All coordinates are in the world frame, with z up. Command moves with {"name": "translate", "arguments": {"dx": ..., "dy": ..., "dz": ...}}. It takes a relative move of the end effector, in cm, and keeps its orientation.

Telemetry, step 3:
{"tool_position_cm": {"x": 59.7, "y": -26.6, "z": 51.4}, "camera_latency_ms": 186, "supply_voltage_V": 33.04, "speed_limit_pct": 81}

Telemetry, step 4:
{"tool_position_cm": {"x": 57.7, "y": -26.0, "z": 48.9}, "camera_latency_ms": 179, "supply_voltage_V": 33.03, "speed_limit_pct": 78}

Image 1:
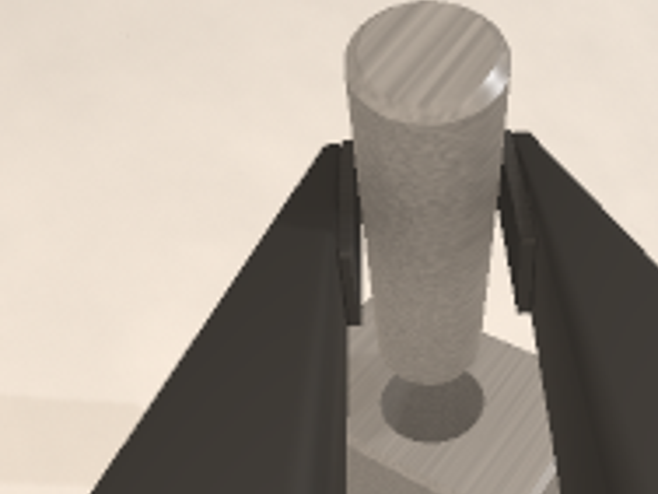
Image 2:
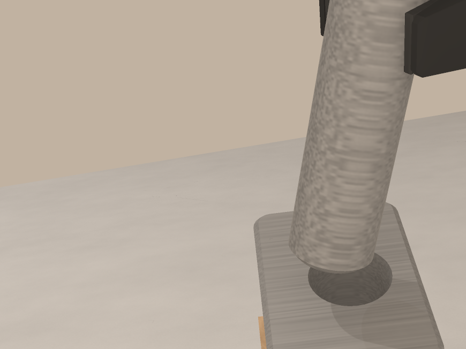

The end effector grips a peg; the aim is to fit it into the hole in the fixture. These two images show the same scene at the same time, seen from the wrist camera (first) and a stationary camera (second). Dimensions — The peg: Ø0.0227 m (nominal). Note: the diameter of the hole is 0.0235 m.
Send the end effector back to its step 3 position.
{"name": "translate", "arguments": {"dx": 2.0, "dy": -0.6, "dz": 2.5}}
